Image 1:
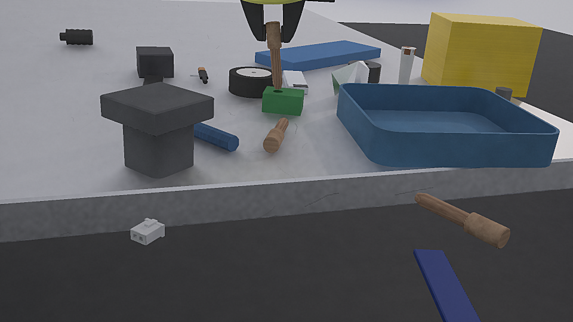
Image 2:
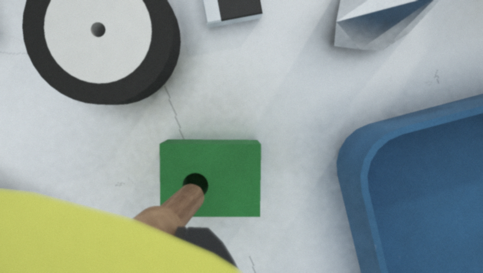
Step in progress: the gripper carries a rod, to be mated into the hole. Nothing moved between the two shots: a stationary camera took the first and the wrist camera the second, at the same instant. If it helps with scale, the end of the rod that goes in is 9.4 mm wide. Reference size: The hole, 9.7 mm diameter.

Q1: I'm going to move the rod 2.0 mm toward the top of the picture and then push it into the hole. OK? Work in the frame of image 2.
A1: No. Swing the rod's back end 8.3 deg right, pivoting on its tip. Then make that move, and slide it straight in.
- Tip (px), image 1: (278, 88)
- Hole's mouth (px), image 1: (278, 91)
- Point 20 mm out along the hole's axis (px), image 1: (279, 71)
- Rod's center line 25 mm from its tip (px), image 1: (276, 63)
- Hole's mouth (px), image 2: (195, 185)
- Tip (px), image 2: (194, 193)
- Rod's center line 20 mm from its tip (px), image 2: (179, 208)
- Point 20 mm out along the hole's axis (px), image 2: (189, 199)
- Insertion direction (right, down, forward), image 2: [-0.03, -0.09, 1.00]
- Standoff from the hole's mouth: 3.3 mm
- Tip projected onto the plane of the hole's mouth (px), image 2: (195, 191)
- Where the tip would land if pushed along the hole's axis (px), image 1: (277, 91)
